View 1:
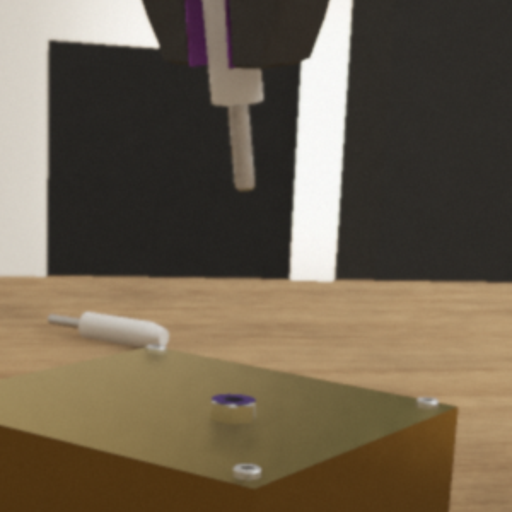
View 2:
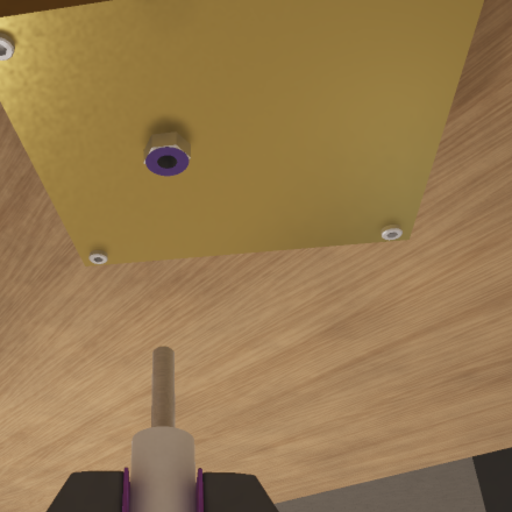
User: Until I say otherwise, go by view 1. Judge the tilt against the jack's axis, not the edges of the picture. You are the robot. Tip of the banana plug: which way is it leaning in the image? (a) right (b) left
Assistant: a
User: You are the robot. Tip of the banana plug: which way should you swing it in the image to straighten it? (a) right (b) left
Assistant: b
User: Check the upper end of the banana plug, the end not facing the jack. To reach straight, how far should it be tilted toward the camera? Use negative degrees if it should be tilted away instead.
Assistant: -8°
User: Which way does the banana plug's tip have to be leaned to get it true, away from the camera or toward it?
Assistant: Toward
